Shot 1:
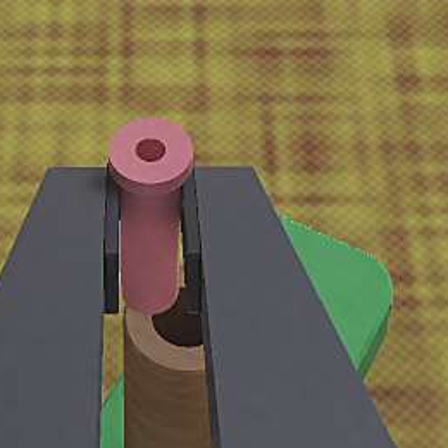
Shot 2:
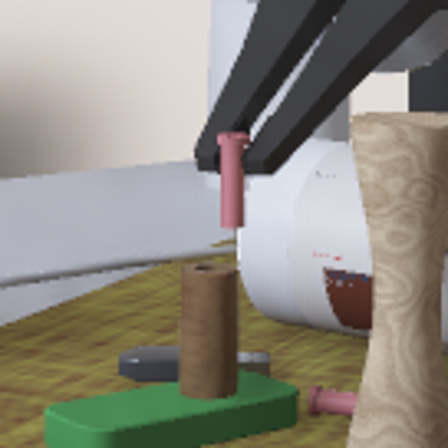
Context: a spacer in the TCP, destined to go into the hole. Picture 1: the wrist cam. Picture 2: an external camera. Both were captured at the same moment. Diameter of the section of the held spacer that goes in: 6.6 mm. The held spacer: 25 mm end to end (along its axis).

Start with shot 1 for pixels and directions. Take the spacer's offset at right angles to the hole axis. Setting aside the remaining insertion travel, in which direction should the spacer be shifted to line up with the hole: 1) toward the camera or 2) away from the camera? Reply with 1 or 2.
2
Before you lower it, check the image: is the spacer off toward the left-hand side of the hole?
Yes
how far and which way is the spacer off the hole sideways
4.5 mm left
